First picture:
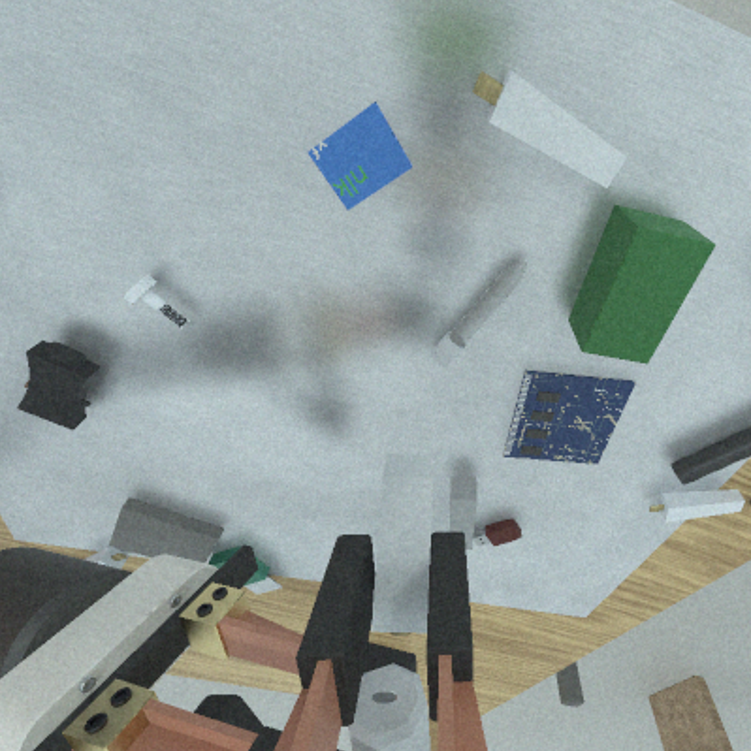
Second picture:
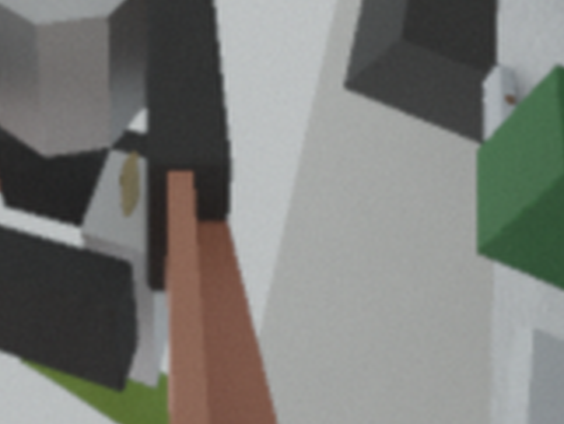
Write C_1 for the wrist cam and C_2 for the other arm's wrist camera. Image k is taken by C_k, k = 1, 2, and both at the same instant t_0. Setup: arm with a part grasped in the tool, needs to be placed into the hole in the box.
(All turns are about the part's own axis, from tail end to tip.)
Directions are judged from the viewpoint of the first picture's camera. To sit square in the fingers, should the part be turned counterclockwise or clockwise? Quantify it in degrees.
0°

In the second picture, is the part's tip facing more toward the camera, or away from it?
toward
